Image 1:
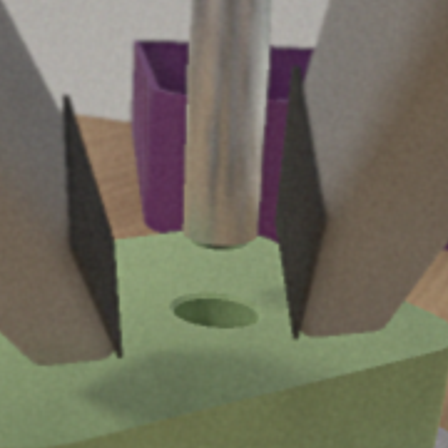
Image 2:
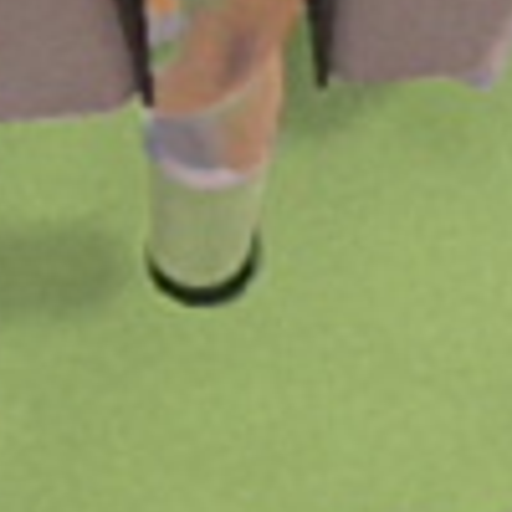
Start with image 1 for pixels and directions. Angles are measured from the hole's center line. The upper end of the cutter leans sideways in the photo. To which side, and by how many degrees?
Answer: Left, 2.0°
